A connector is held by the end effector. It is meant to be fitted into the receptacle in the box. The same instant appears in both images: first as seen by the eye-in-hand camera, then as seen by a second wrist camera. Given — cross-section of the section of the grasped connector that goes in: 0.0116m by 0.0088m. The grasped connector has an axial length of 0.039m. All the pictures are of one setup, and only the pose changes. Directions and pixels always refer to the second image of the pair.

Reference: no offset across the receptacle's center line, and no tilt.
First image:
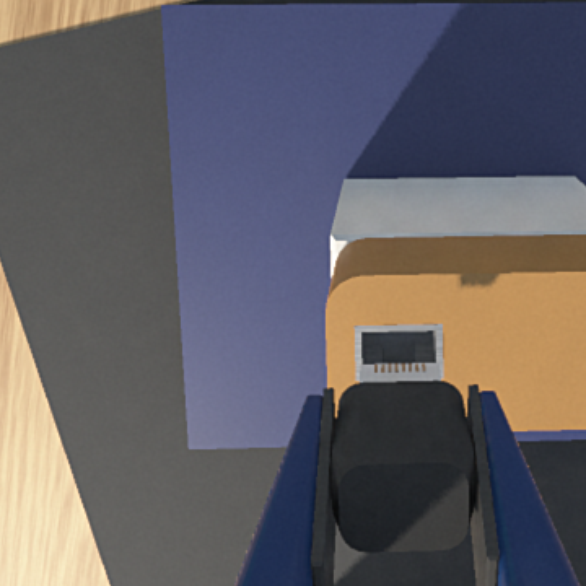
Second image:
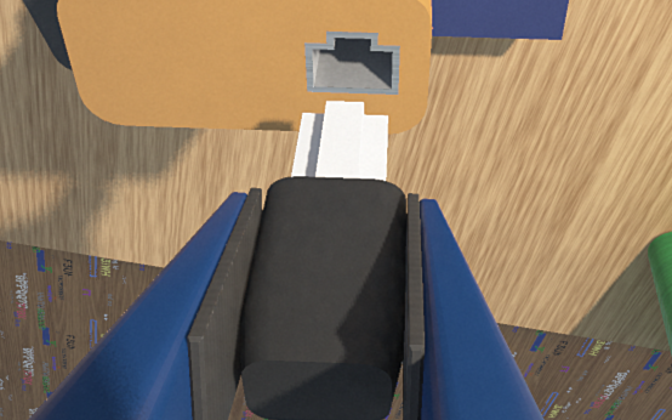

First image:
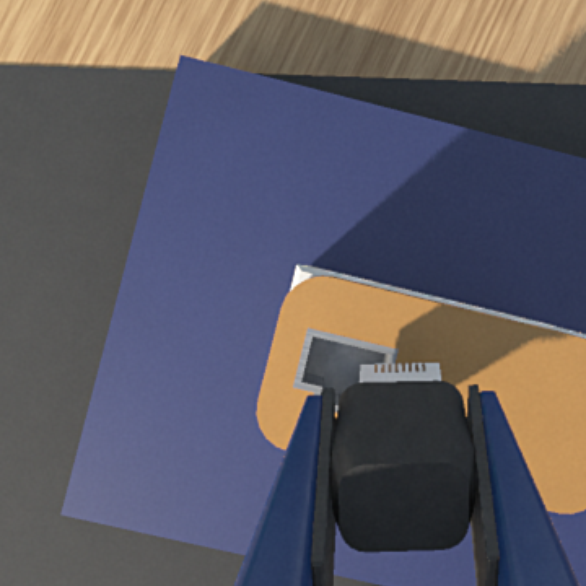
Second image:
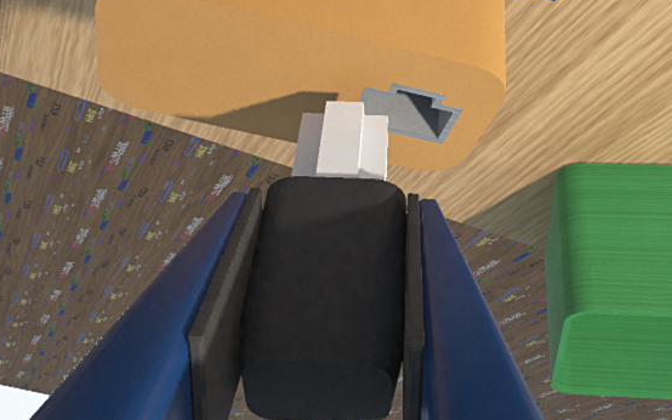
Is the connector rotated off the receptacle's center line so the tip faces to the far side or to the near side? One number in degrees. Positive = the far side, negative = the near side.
14
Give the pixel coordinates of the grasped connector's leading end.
[345, 131]
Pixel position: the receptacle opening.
[405, 116]
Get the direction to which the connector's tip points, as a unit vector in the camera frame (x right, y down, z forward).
[0.03, -0.60, 0.80]

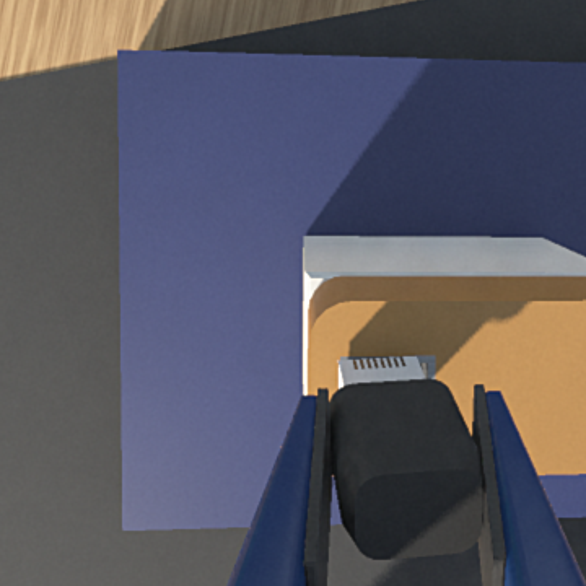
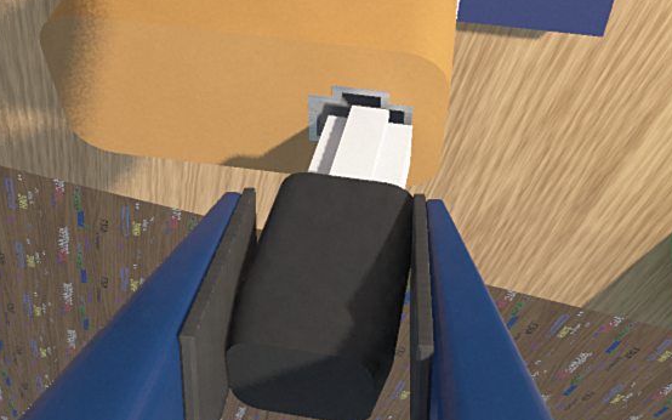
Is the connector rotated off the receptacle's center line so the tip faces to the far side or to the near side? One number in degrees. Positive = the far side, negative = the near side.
9
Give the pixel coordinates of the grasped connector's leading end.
[370, 138]
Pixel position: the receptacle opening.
[359, 123]
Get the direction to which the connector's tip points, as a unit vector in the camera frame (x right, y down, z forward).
[0.16, -0.55, 0.82]

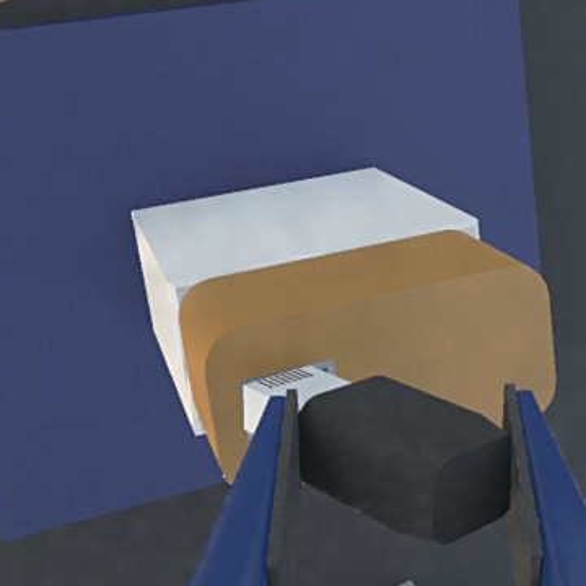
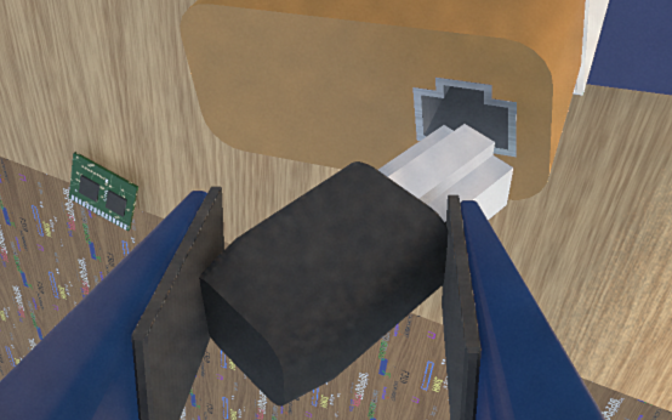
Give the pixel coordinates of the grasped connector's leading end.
[476, 163]
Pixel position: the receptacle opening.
[464, 122]
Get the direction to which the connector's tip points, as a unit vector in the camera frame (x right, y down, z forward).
[0.70, -0.41, 0.59]
